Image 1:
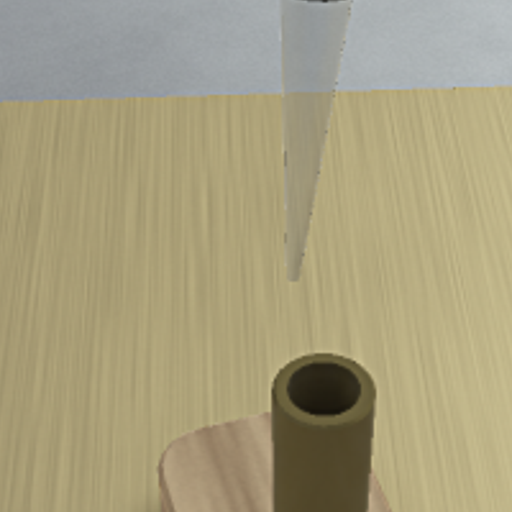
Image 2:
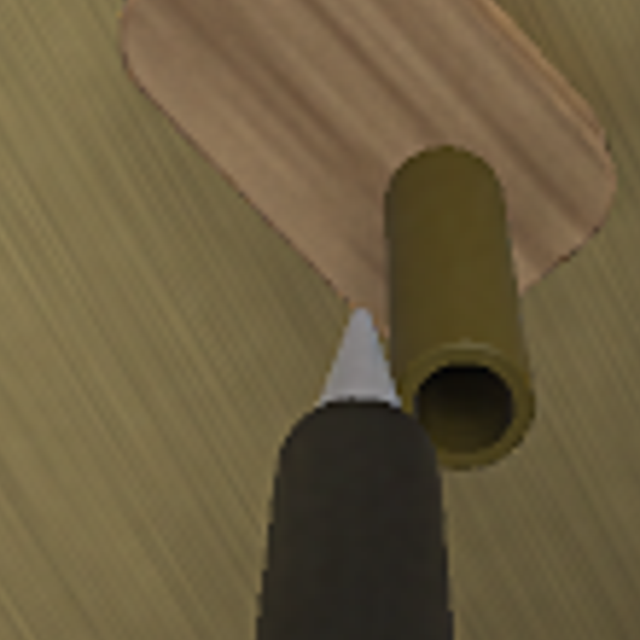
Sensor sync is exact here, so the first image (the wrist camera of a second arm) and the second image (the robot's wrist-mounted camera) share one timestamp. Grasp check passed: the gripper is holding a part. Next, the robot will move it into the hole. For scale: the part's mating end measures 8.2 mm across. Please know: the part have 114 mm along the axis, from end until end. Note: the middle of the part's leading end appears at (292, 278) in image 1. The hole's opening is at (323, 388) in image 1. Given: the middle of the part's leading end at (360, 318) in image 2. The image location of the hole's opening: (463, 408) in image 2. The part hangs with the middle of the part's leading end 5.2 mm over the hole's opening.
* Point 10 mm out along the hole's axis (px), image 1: (325, 329)
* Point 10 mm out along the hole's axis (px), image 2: (468, 465)
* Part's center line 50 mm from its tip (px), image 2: (356, 533)
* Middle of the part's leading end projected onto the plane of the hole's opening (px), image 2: (360, 292)
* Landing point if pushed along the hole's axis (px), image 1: (292, 308)
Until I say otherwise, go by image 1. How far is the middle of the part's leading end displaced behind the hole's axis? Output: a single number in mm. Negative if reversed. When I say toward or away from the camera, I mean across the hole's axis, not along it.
13.6
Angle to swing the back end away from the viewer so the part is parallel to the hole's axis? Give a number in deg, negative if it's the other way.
-10
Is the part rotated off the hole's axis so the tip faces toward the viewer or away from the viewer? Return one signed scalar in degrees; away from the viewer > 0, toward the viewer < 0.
-10
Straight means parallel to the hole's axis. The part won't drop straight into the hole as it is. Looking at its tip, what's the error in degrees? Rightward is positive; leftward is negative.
-3°
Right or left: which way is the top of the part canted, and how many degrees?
Right, 3 degrees
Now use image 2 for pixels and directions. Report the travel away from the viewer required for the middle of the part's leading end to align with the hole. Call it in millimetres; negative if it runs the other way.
11.5
